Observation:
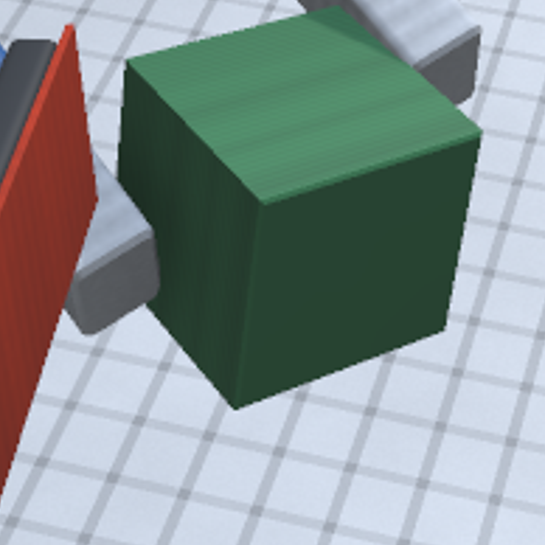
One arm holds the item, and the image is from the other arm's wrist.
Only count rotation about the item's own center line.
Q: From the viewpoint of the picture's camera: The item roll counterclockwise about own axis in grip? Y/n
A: No
